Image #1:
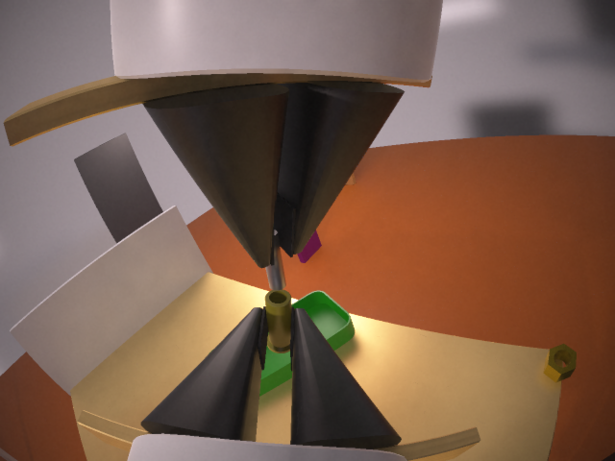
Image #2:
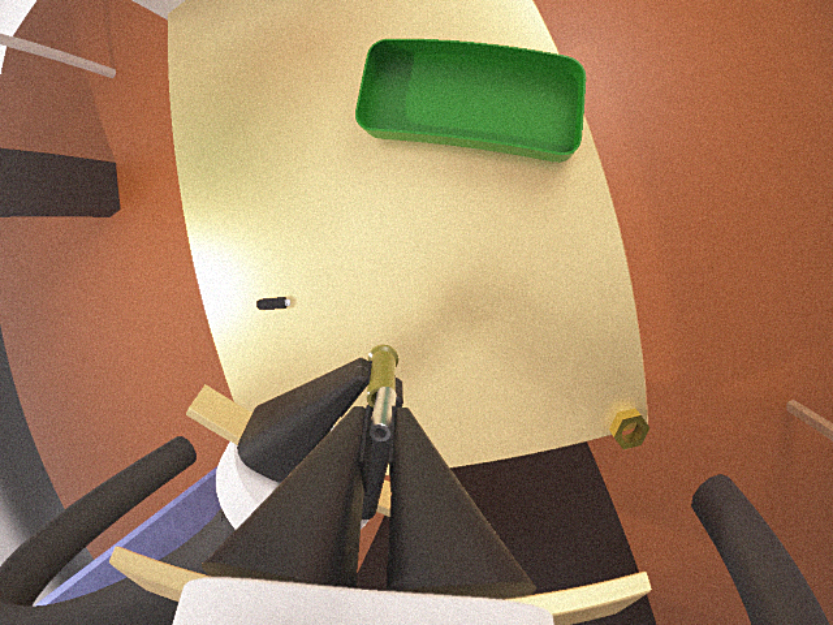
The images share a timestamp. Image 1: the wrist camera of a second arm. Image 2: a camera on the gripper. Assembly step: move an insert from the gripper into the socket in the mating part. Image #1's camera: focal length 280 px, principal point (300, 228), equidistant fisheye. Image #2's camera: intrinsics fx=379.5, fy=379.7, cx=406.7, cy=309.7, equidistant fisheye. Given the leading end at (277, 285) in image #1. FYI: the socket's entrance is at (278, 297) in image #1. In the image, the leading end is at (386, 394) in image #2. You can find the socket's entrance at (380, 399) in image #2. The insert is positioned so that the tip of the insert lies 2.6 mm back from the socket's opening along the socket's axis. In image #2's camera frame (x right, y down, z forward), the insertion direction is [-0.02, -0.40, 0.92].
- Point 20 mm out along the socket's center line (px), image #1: (275, 259)
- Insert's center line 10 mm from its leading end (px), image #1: (274, 266)
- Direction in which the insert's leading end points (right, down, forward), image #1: [0.10, 0.89, 0.44]
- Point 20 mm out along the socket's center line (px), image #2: (378, 433)
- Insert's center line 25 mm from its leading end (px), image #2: (380, 433)
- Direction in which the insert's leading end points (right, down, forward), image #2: [0.03, -0.29, 0.96]
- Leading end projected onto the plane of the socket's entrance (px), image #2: (386, 390)
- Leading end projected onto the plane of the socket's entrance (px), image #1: (278, 289)
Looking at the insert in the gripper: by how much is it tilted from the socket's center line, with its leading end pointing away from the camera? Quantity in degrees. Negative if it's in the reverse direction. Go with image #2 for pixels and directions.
6
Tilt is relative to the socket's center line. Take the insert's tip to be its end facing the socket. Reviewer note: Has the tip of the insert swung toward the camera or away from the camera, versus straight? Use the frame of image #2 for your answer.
The tip has swung 6° away from the camera.
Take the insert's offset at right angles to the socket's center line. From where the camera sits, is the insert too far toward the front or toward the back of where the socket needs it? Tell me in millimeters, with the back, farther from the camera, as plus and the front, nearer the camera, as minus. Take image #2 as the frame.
-4.1 mm
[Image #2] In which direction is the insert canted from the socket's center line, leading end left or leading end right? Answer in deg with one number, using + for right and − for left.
4
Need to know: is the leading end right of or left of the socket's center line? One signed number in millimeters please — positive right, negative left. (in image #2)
2.2
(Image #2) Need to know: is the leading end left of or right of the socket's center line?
Right
